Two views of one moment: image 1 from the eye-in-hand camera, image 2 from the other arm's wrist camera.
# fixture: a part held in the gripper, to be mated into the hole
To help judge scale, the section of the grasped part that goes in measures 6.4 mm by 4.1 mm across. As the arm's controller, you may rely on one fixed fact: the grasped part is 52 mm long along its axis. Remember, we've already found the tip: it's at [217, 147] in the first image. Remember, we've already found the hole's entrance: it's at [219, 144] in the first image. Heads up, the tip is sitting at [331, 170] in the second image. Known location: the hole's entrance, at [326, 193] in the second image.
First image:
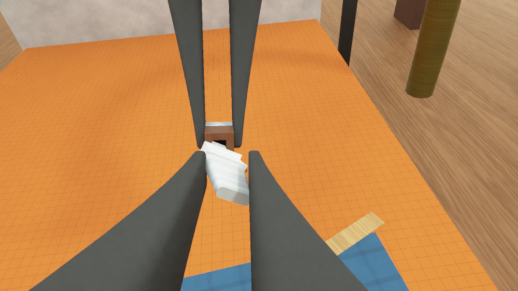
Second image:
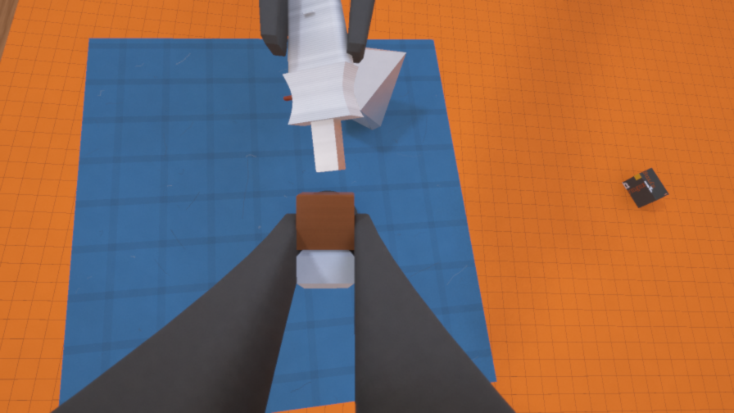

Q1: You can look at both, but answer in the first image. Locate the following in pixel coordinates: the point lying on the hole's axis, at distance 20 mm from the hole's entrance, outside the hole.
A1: [220, 157]
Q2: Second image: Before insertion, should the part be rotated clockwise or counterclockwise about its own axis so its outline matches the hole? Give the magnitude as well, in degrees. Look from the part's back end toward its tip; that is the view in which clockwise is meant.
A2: 25.1° counterclockwise
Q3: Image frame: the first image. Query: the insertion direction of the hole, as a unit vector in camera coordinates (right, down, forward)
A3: [-0.12, -0.30, 0.95]
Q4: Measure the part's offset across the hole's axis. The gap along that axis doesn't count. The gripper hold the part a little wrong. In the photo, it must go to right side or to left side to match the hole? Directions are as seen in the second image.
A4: Left side
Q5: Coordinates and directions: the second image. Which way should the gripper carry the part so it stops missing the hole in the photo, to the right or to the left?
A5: It should carry it to the left.
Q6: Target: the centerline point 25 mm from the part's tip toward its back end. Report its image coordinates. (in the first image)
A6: [223, 166]
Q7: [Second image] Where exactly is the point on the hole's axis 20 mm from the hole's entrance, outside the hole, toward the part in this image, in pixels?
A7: [326, 115]
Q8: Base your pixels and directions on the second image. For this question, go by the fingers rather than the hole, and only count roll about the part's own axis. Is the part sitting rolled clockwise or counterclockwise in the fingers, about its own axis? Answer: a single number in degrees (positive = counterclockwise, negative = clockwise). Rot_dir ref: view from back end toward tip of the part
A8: -25.2
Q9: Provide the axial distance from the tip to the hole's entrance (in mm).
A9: 5.9
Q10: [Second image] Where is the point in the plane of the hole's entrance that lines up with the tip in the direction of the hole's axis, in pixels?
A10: [331, 193]
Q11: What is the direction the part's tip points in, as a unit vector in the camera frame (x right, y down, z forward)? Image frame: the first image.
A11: [-0.23, -0.30, 0.93]
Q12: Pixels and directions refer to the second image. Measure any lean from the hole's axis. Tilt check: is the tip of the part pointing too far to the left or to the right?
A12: right
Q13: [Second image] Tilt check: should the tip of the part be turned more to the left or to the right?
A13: left
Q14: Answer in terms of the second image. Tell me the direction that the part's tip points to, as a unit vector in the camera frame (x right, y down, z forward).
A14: [0.10, 0.99, 0.08]
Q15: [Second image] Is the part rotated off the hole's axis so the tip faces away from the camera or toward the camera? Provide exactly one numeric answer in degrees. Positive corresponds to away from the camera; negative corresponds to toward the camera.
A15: -0.8
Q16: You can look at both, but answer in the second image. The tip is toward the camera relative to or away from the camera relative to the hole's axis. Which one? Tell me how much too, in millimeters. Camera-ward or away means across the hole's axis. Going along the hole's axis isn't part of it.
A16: 0.4 mm toward
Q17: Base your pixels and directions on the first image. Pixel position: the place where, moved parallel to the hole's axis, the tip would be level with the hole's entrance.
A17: [217, 143]
